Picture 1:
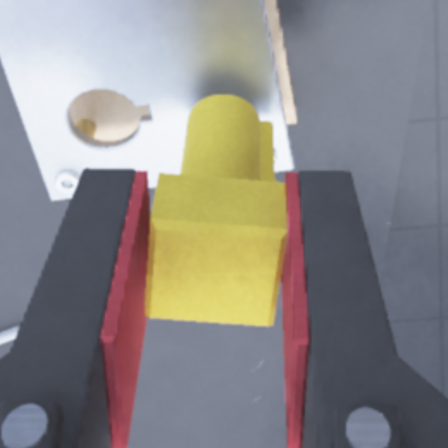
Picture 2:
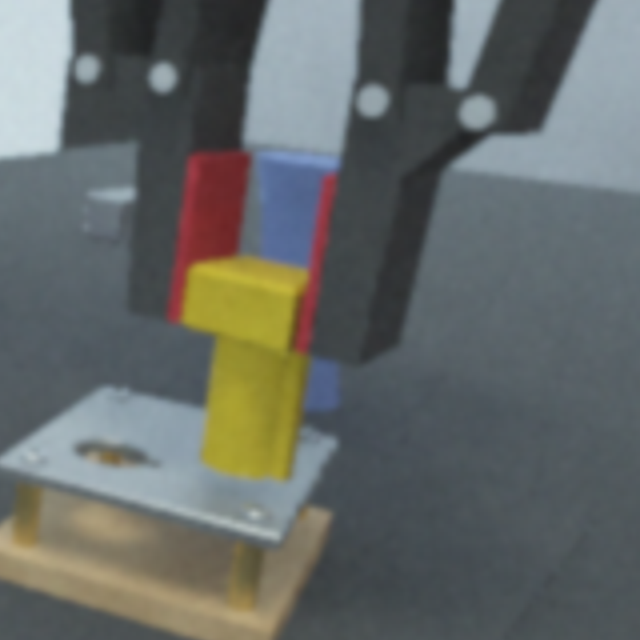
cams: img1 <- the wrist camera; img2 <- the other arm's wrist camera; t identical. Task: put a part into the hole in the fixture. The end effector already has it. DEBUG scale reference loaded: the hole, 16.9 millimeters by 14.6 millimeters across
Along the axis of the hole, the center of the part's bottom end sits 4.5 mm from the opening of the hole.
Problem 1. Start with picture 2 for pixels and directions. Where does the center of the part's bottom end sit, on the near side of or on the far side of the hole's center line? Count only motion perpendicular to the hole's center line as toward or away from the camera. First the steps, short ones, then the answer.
Picture 2: tip at (239, 463), hole at (112, 452)
Picture 1: tip at (223, 124), hole at (103, 120)
Let g be the gap along the axis, d the offset away from picture 2's camera, and s the offset to the right in picture 2
s ≈ 23.4 mm
In picture 2 it looks 1.3 mm out along the axis: 0.94 g + 0.34 d - 0.02 s = 1.3
In picture 1 it looks -4.8 mm out along the axis: 0.64 g - 0.58 d - 0.51 s = -4.8
Solving: g = 4.5 mm, d = -7.3 mm
Answer: Near side
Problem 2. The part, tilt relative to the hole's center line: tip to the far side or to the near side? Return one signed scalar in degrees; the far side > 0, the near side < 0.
0
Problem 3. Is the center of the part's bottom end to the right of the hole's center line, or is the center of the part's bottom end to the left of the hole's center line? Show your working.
Tip at (239, 463), hole at (112, 452)
Gap along the axis ≈ 4.5 mm
Pushed straight in, it lands at (236, 486)
Its miss has a component of 127.7 px right
Scale that way ≈ 5.45 px/mm
Offset = 127.7 / 5.45 = 23.4 mm
Answer: Right
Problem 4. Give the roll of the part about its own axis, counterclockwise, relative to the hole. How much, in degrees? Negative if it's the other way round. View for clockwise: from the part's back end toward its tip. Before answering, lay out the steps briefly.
Across its tip, its midline runs from (199, 450) to (281, 478)
Matched to the hole, that would run from (194, 452) to (286, 475)
So it's rolled about 15° clockwise
Answer: -15
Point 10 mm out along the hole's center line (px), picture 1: (93, 154)
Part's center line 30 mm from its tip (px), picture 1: (215, 247)
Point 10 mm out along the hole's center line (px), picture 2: (118, 403)
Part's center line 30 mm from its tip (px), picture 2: (263, 303)
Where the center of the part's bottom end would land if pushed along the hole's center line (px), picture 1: (224, 110)
